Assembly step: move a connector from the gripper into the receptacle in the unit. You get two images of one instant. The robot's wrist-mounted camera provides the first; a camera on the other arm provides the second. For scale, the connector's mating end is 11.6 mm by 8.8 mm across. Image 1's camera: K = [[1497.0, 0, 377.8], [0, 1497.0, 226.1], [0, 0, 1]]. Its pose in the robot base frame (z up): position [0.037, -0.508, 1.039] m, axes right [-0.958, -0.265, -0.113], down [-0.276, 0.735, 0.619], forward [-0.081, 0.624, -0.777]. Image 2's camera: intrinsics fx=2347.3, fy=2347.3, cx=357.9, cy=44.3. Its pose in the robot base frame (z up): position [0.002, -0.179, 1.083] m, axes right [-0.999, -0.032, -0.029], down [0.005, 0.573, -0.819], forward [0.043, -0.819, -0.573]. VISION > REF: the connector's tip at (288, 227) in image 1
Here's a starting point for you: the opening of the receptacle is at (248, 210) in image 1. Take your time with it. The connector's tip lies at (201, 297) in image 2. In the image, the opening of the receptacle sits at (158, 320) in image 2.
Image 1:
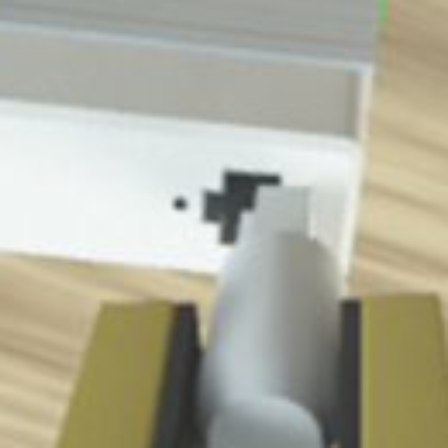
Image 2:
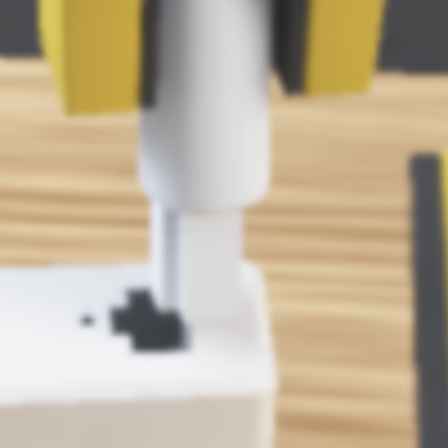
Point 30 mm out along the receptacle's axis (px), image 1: (222, 382)
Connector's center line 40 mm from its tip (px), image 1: (268, 417)
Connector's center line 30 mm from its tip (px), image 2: (205, 67)
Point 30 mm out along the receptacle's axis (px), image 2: (160, 117)
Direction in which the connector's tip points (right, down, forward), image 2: [-0.04, 0.92, 0.39]
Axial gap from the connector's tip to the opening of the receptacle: 2.9 mm
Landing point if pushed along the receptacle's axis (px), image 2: (201, 316)
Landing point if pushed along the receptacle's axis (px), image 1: (290, 212)
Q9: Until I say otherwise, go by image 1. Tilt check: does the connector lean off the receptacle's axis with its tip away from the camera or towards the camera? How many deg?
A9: Away, 11°
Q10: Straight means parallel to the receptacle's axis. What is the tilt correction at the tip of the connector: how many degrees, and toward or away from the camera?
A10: 11° toward the camera
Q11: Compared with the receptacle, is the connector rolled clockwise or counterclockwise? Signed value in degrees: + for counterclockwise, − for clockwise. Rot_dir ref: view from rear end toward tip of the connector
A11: 9
